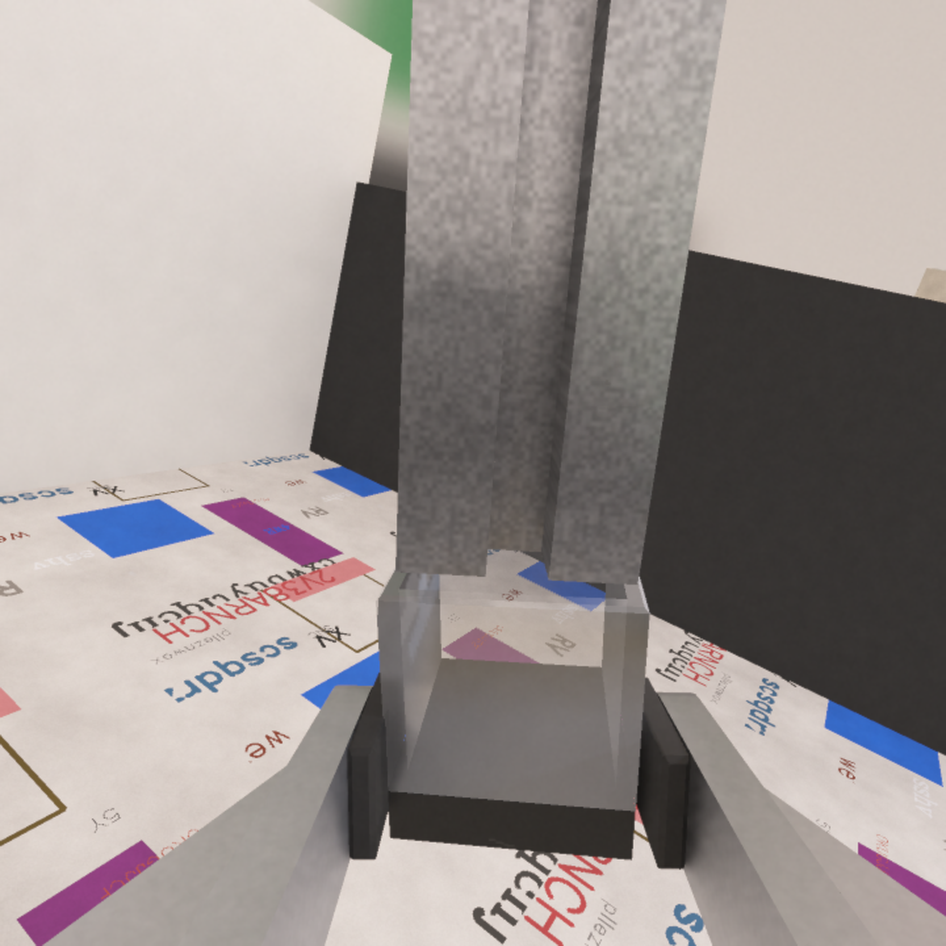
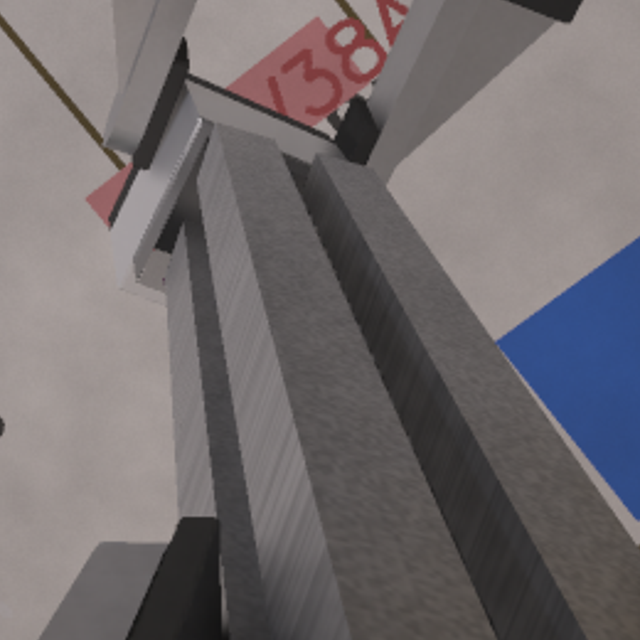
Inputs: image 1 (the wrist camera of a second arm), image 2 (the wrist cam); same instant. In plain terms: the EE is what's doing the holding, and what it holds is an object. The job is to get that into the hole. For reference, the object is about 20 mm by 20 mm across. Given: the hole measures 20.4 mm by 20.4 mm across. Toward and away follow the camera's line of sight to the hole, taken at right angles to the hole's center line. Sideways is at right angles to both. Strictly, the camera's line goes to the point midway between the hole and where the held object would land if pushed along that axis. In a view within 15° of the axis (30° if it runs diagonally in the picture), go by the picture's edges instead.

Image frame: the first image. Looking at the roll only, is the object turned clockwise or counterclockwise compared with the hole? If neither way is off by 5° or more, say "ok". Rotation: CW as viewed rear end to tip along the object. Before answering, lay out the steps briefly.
Across its tip, its midline runs from (406, 526) to (611, 537)
Matched to the hole, that would run from (408, 521) to (613, 542)
So it's rolled about 8° counterclockwise
Answer: Counterclockwise
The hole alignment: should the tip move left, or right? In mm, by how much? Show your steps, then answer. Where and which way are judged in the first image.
Tip at (509, 531), hole at (517, 549)
Gap along the axis ≈ 3.5 mm
Pushed straight in, it lands at (509, 564)
Its miss has a component of 7.7 px left
Scale that way ≈ 9.91 px/mm
Offset = 7.7 / 9.91 = 0.8 mm
Answer: 0.8 mm right
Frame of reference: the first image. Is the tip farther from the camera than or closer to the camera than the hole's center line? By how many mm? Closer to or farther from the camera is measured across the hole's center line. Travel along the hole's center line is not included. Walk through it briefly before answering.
The first image: tip at (509, 531), hole at (517, 549)
The second image: tip at (269, 222), hole at (246, 239)
Let g be the gap along the axis, d the offset away from the first image's camera, and s the offset to the right in the first image
s ≈ -0.8 mm
In the first image it looks 1.6 mm out along the axis: 0.92 g + 0.39 d = 1.6
In the second image it looks 3.3 mm across the axis (right is positive): -0.69 d - 0.72 s = 3.3
Solving: g = 3.4 mm, d = -3.9 mm
Answer: 3.9 mm closer
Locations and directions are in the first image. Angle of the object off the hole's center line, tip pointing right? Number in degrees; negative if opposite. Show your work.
Tip at (509, 531)
30 mm back along its center line: (538, 197)
If it were straight, that would be at (510, 197)
The difference has a component of 27.2 px right
At about 12.02 px/mm, that's 27.2 / 12.02 = 2.3 mm
Its rear end leans asin(2.3 / 30) = 4° that way, so its tip points left
Answer: -4
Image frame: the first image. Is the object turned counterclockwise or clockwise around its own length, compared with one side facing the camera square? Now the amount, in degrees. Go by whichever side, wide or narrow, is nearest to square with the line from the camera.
5° counterclockwise
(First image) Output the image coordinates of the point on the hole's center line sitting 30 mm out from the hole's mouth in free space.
(519, 243)
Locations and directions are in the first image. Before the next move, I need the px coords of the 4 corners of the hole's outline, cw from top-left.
(437, 512), (609, 517), (627, 599), (398, 589)
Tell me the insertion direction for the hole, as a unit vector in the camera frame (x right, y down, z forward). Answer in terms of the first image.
[0.01, 0.96, 0.28]
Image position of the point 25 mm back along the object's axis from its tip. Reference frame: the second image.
(294, 297)
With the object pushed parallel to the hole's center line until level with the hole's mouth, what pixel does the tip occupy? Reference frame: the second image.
(264, 213)
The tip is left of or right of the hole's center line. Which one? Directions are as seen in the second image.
Right
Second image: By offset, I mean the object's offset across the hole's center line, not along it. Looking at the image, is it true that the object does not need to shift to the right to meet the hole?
Yes
